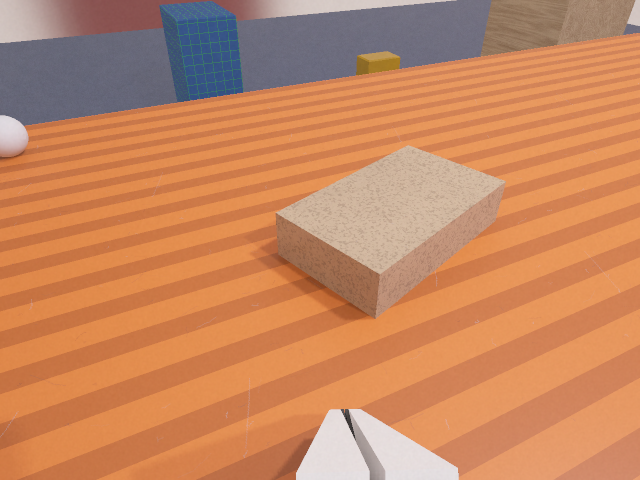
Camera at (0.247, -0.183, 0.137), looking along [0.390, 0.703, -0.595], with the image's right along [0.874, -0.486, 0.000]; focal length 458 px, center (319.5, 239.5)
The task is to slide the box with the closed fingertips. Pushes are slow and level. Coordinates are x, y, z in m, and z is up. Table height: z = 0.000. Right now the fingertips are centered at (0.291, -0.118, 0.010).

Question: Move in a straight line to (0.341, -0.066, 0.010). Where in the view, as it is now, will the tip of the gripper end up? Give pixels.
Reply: (380, 273)

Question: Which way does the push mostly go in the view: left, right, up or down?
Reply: up

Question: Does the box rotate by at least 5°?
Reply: No.

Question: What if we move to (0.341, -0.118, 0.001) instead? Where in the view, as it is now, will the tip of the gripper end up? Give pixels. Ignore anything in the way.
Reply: (461, 375)

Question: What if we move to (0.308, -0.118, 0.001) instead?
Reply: (388, 414)

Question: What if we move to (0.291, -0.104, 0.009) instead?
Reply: (322, 390)

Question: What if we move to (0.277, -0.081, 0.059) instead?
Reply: (239, 245)

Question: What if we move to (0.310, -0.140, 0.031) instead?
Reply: (454, 412)

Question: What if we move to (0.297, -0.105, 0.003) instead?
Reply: (338, 396)
